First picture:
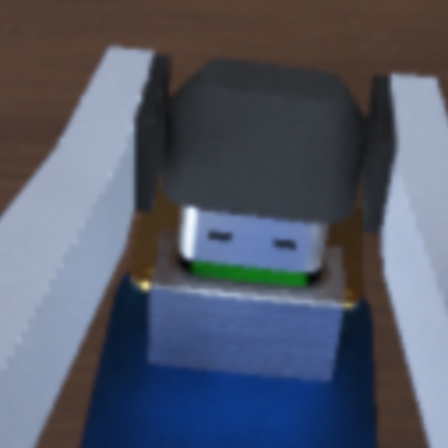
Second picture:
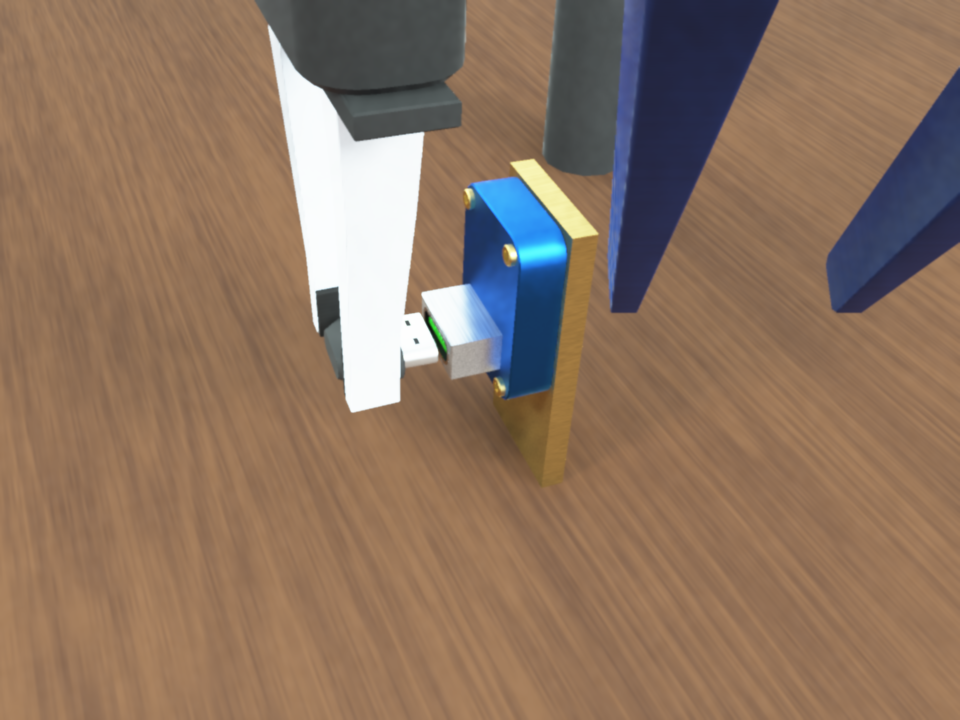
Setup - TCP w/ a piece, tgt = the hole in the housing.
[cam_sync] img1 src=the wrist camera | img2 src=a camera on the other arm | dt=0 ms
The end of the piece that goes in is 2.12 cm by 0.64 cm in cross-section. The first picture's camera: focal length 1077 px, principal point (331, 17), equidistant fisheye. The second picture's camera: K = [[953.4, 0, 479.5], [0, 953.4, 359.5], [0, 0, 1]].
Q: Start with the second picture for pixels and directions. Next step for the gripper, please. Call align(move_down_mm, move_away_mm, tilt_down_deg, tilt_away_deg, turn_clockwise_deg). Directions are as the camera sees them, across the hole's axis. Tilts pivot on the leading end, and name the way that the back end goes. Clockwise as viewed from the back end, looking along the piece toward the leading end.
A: align(-0.1, 0.1, 1, -1, 0)

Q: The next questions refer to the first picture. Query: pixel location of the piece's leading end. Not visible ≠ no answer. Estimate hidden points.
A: (250, 253)

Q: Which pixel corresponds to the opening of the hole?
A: (249, 265)

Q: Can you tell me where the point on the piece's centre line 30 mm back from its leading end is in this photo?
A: (273, 85)

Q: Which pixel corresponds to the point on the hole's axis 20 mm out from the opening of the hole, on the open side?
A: (260, 159)

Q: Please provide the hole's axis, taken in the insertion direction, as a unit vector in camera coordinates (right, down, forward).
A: [-0.12, 0.88, 0.47]

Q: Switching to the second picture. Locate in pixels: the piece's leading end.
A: (428, 337)

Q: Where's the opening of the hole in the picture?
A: (435, 335)

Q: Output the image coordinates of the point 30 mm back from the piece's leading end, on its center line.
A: (333, 353)

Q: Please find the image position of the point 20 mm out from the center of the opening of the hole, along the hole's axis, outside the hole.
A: (374, 347)

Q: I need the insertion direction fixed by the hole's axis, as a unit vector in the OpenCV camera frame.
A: [0.93, -0.20, 0.30]

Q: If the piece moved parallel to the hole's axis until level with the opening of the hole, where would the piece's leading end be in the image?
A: (435, 335)

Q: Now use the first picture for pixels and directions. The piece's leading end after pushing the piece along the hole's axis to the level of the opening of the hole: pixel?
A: (249, 265)
